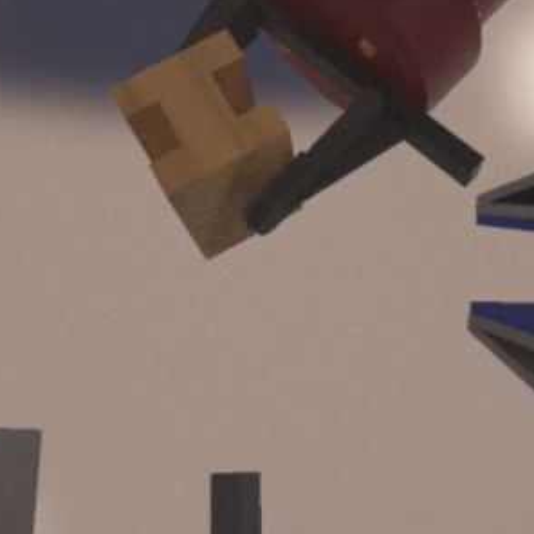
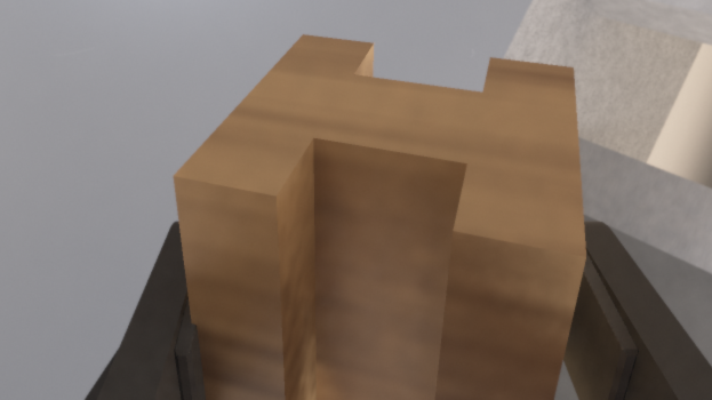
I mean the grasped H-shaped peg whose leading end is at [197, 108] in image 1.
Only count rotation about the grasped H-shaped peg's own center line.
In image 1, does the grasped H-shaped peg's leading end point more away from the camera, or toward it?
Toward
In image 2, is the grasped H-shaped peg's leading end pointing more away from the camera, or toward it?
Toward
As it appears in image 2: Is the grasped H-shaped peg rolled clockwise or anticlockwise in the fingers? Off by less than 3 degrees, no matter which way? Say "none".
Clockwise
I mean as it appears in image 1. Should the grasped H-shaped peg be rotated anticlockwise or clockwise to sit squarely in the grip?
Anticlockwise
